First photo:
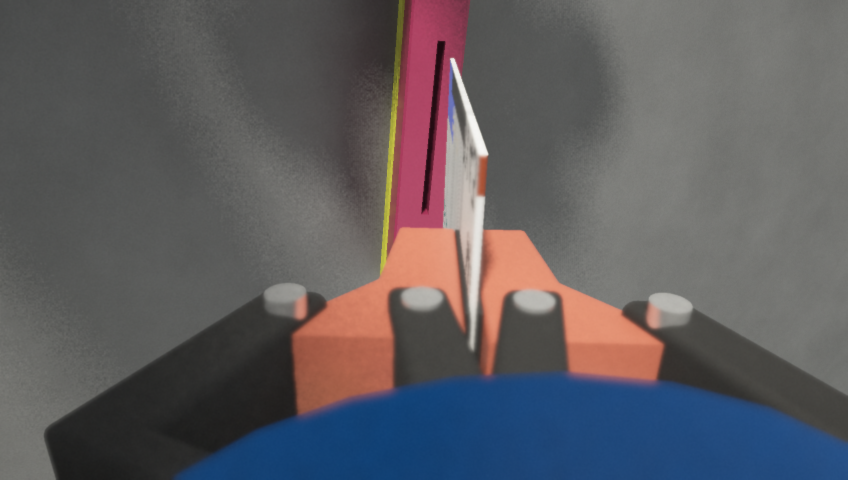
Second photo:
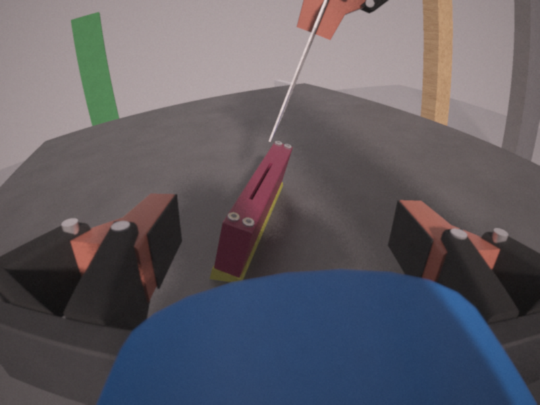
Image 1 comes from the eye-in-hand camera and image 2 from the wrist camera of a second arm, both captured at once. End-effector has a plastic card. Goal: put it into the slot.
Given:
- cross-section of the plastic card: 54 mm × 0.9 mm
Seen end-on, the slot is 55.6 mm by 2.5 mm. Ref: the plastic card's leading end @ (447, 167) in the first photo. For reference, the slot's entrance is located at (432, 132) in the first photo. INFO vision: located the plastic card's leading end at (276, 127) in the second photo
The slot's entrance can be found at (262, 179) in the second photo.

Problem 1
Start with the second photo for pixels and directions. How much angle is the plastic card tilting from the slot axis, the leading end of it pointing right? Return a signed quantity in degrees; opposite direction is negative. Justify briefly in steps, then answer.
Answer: Leading end at (276, 127)
50 mm back along its center line: (306, 52)
If it were straight, that would be at (298, 50)
The difference has a component of 7.8 px right
At about 1.75 px/mm, that's 7.8 / 1.75 = 4.5 mm
Its rear end leans asin(4.5 / 50) = 5° that way, so its leading end points left
=> -5
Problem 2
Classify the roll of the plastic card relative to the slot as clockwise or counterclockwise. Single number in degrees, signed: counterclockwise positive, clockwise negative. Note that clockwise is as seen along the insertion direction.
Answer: 4
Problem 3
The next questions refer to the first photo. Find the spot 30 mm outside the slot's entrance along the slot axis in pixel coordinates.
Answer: (443, 157)
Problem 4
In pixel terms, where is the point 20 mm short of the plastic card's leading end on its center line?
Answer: (450, 192)
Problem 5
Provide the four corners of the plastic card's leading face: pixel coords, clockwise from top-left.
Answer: (450, 64), (453, 64), (444, 257), (441, 257)
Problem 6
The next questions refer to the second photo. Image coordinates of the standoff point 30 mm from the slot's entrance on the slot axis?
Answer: (273, 139)
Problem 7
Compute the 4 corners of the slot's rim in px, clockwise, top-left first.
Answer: (269, 162), (272, 163), (252, 199), (248, 198)
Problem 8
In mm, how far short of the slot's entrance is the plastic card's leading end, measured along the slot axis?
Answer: 38.8 mm
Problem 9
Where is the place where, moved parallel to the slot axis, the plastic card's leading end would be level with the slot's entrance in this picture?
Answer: (262, 178)
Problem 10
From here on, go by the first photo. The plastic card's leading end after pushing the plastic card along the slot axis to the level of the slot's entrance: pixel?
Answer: (432, 133)
